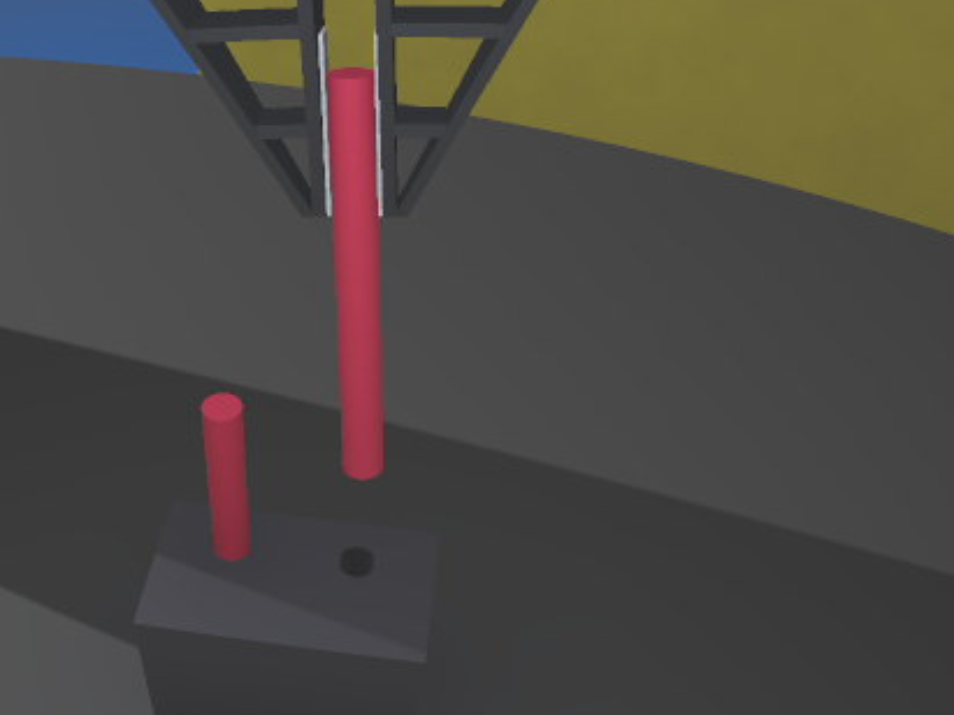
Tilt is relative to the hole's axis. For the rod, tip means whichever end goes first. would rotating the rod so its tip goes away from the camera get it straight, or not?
yes
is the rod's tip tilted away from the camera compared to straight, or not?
no
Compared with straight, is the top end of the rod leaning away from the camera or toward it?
Away
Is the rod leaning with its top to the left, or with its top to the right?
Top to the left
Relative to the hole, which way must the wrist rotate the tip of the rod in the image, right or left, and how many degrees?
Left, 4 degrees
